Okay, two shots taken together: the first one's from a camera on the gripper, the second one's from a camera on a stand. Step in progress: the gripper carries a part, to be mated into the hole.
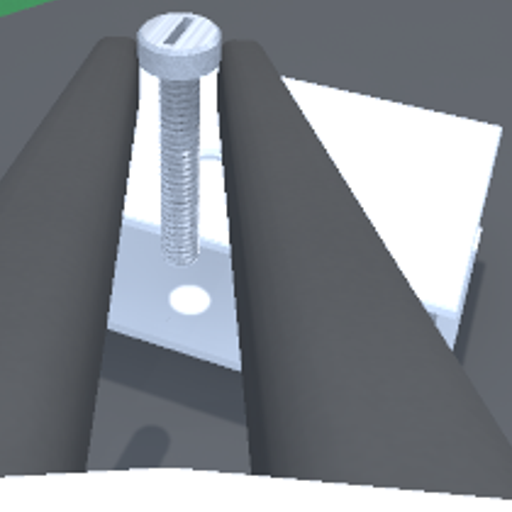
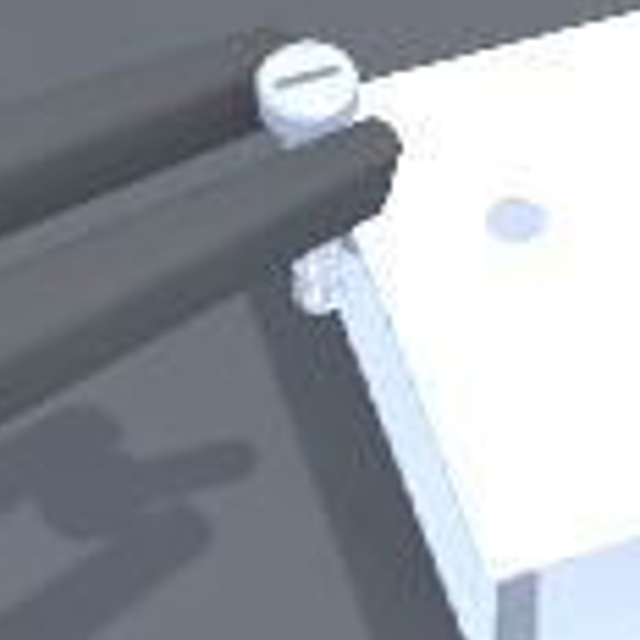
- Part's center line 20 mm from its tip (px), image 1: (180,150)
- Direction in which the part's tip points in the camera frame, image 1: [0.00, 0.87, 0.48]
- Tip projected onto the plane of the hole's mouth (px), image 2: (320,303)
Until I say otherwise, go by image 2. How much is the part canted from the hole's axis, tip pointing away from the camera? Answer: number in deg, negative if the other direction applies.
-1
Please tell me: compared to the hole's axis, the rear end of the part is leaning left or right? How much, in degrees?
1° left
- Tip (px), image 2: (319,294)
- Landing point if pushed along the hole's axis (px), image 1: (180,264)
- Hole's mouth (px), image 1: (210,162)
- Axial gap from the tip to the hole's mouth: 2 mm
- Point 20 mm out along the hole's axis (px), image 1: (214,66)
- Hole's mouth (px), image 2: (514,215)
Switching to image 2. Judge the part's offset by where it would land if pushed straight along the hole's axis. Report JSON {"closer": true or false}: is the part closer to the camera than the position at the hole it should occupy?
{"closer": true}
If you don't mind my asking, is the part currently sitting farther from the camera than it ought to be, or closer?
closer
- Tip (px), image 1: (180,255)
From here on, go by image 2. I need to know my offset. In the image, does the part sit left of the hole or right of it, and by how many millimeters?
Left of it, 23 mm
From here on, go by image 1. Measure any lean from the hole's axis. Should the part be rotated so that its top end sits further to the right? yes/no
yes
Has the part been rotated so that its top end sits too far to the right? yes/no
no
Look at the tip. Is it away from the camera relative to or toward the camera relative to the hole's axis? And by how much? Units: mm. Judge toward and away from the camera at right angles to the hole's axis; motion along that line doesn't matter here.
26 mm toward
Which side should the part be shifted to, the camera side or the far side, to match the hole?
The far side, 26 mm.
